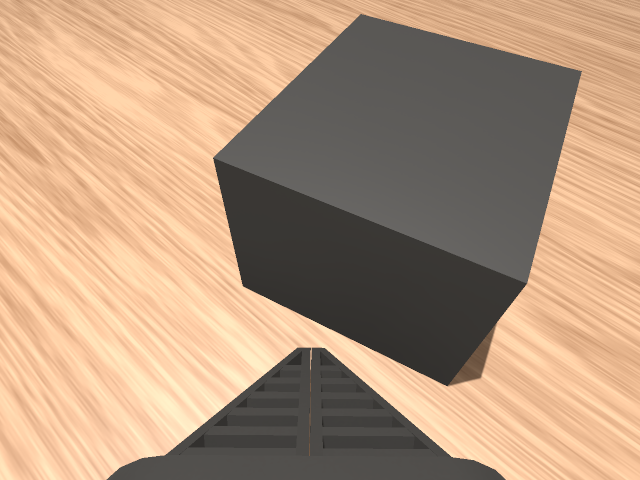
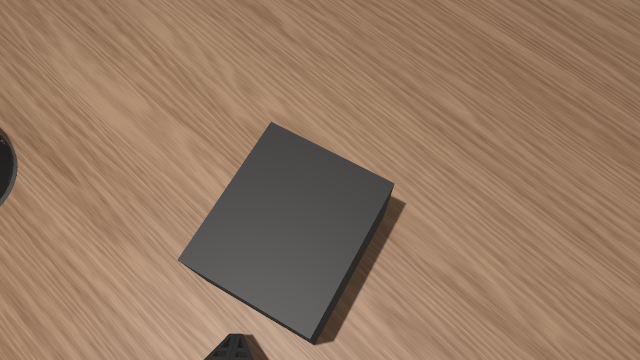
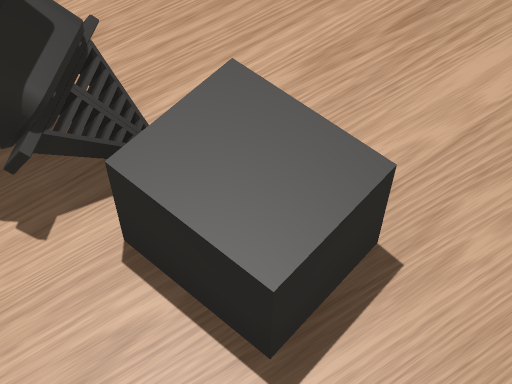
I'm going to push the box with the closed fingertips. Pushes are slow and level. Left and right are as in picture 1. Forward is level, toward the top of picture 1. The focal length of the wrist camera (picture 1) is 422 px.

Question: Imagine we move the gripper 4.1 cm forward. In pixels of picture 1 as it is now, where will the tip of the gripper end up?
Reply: (313, 259)

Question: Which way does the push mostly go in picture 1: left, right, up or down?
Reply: up

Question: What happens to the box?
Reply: It slides, and turns clockwise by about 10° (seen from above).
